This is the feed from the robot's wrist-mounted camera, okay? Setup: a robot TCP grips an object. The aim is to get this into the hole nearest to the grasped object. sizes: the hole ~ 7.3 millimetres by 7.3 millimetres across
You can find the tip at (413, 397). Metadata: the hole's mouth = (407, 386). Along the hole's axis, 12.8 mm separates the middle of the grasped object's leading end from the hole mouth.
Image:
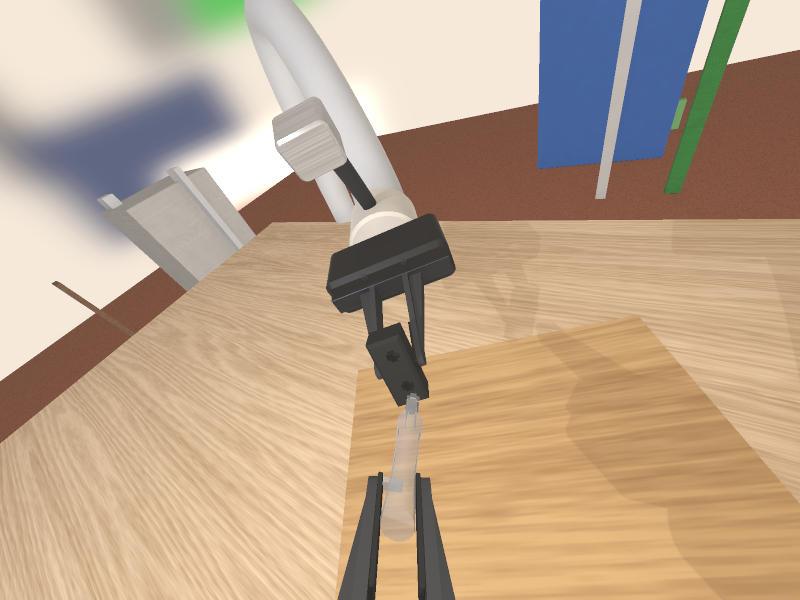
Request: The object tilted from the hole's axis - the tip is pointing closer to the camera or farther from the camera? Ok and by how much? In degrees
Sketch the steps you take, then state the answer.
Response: Tip at (413, 397)
50 mm back along its center line: (401, 488)
If it were straight, that would be at (413, 493)
The difference has a component of 3.2 px closer to the camera
At about 1.76 px/mm, that's 3.2 / 1.76 = 1.8 mm
Its rear end leans asin(1.8 / 50) = 2° that way, so its tip points farther from the camera
=> farther, 2°
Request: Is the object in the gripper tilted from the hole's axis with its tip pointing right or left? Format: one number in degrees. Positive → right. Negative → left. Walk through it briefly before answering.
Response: Tip at (413, 397)
50 mm back along its center line: (401, 488)
If it were straight, that would be at (413, 493)
The difference has a component of 11.6 px left
At about 2.69 px/mm, that's 11.6 / 2.69 = 4.3 mm
Its rear end leans asin(4.3 / 50) = 5° that way, so its tip points right
=> 5
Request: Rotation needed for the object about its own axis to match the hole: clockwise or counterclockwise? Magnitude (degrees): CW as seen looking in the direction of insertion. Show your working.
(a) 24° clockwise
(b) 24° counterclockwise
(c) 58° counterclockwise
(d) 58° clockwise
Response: Across its tip, its midline runs from (407, 397) to (419, 398)
Matched to the hole, that would run from (407, 399) to (418, 396)
So it's rolled about 24° clockwise
=> b
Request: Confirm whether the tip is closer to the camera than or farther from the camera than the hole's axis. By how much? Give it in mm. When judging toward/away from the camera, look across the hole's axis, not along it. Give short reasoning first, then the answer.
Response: Tip at (413, 397), hole at (407, 386)
Gap along the axis ≈ 12.8 mm
Pushed straight in, it lands at (413, 382)
Its miss has a component of 4.0 px closer to the camera
Scale that way ≈ 1.39 px/mm
Offset = 4.0 / 1.39 = 2.9 mm
=> closer, 2.9 mm
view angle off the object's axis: 40°
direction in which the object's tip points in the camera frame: [0.13, -0.36, 0.92]
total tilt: 5°
